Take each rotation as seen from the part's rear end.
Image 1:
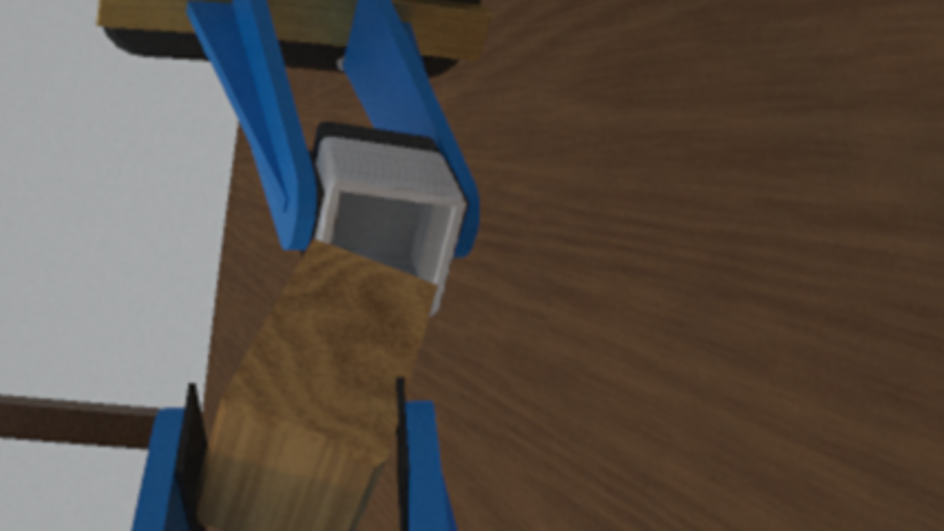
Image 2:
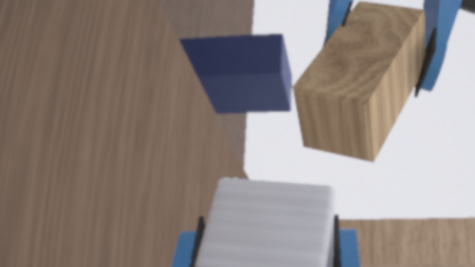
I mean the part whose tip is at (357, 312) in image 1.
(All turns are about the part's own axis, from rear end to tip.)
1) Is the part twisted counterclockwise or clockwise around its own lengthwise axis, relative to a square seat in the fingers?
Clockwise
